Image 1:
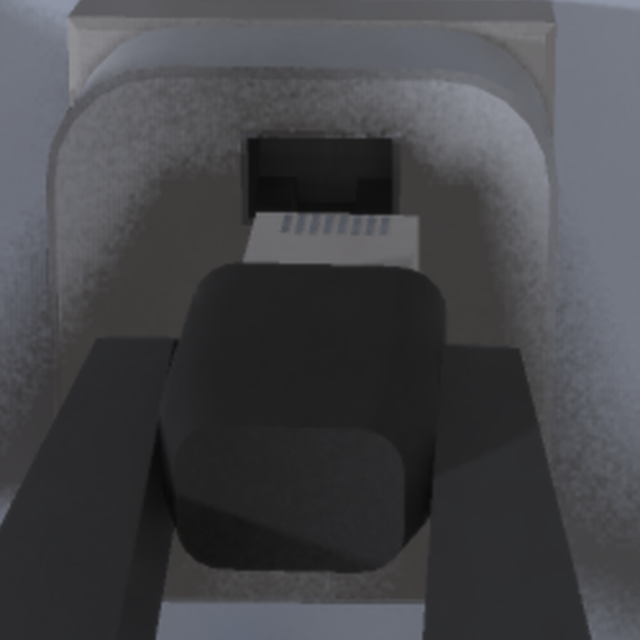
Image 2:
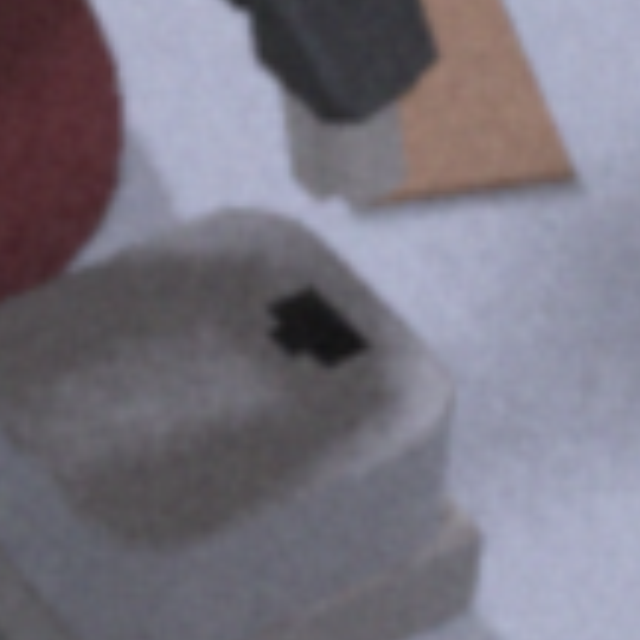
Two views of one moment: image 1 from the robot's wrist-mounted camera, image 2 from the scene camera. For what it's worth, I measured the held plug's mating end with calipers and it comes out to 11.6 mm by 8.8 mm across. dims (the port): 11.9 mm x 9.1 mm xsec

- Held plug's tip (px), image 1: [338, 254]
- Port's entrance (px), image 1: [320, 178]
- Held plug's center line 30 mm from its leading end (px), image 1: [299, 448]
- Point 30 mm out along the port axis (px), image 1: [303, 277]
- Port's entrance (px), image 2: [318, 327]
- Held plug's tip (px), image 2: [348, 168]
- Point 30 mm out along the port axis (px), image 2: [335, 126]
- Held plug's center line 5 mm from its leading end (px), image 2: [344, 135]
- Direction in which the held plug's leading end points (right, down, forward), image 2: [0.22, 0.67, 0.71]
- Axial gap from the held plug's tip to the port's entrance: 26 mm
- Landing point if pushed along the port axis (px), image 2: [334, 338]
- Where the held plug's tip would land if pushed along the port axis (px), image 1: [348, 173]

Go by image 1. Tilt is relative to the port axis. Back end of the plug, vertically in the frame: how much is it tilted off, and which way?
8°, down

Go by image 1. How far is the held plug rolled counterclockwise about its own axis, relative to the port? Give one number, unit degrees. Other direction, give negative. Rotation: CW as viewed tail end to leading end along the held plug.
0

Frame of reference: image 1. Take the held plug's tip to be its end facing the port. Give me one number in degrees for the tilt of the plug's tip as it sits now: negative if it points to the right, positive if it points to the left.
-3°

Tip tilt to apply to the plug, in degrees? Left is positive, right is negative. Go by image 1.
+3°

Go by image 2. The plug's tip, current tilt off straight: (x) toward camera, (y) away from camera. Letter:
y

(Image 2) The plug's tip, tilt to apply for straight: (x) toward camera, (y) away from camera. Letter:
x
